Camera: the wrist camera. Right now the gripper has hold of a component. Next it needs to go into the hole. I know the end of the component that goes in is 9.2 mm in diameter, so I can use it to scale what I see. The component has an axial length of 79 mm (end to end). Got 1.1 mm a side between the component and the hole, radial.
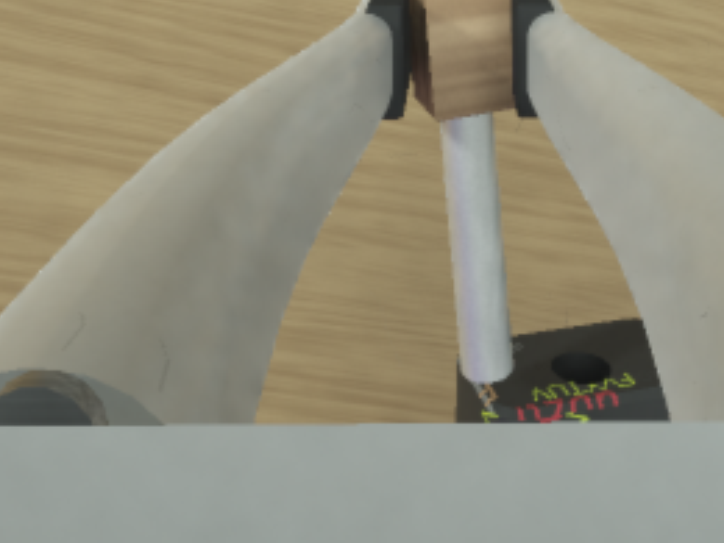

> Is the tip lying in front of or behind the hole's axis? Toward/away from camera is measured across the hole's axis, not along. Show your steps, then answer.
Tip at (487, 367), hole at (581, 367)
Gap along the axis ≈ 7.1 mm
Pushed straight in, it lands at (486, 406)
Its miss has a component of 45.6 px toward the viewer
Scale that way ≈ 3.02 px/mm
Offset = 45.6 / 3.02 = 15.1 mm
=> in front

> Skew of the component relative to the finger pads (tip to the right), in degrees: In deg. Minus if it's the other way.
4

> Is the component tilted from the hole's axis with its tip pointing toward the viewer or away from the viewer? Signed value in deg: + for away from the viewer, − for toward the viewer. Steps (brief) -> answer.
Tip at (487, 367)
50 mm back along its center line: (463, 88)
If it were straight, that would be at (494, 83)
The difference has a component of 4.0 px toward the viewer
At about 1.46 px/mm, that's 4.0 / 1.46 = 2.7 mm
Its rear end leans asin(2.7 / 50) = 3° that way, so its tip points away from the viewer
=> 3

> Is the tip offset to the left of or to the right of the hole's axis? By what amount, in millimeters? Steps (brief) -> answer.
Tip at (487, 367), hole at (581, 367)
Gap along the axis ≈ 7.1 mm
Pushed straight in, it lands at (486, 406)
Its miss has a component of 93.6 px to the left
Scale that way ≈ 5.53 px/mm
Offset = 93.6 / 5.53 = 16.9 mm
=> 16.9 mm left
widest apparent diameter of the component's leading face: 52 px
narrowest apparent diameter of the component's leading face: 30 px
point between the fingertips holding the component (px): (459, 24)
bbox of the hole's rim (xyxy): [550, 352, 611, 384]
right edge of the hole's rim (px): (611, 369)
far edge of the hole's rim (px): (580, 352)
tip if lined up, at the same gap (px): (582, 331)
